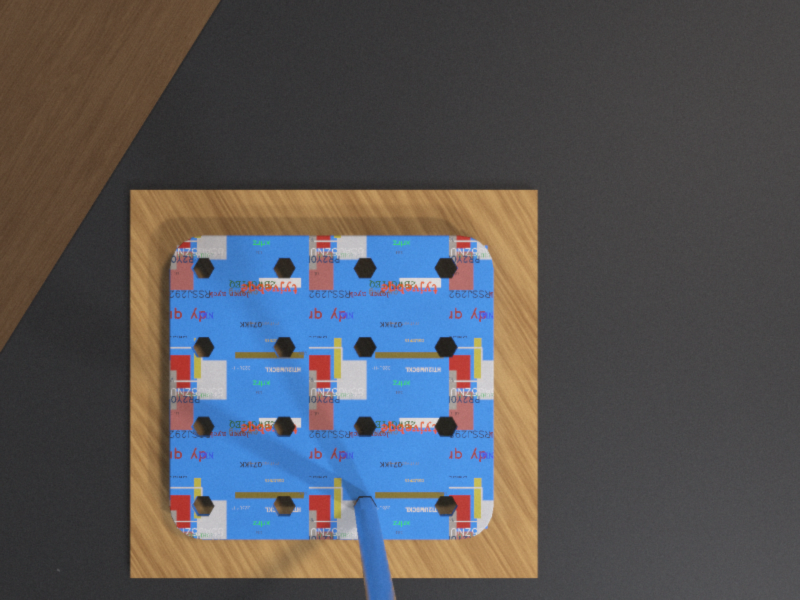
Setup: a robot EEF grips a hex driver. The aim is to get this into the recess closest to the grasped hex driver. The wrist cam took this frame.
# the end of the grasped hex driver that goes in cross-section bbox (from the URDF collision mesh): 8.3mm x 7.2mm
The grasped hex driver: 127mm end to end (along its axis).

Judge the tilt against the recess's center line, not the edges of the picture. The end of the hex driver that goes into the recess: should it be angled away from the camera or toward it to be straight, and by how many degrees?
Away from the camera, 5°
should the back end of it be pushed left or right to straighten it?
left
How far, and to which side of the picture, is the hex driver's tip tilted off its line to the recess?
8° to the left
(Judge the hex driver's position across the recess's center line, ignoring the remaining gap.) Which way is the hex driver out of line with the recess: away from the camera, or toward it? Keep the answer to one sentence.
It is out of line toward the camera.
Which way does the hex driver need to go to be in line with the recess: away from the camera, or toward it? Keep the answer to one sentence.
It needs to go away from the camera.
